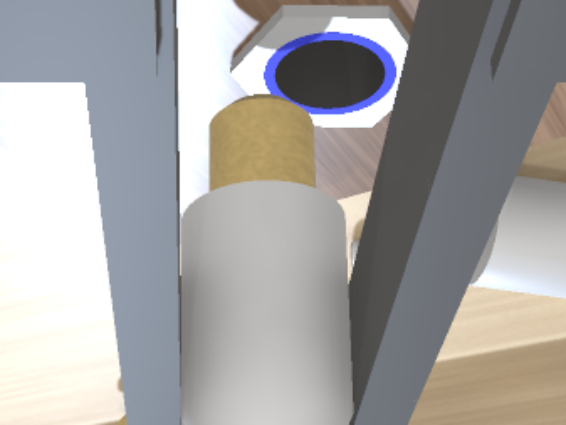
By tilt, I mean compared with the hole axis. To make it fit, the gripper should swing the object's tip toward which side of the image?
Right
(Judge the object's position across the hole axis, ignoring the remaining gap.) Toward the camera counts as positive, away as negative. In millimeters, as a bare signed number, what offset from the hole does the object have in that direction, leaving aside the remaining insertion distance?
1.1
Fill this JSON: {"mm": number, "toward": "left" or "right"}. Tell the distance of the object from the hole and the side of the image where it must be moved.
{"mm": 7.9, "toward": "right"}
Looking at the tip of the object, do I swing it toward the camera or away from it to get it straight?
Away
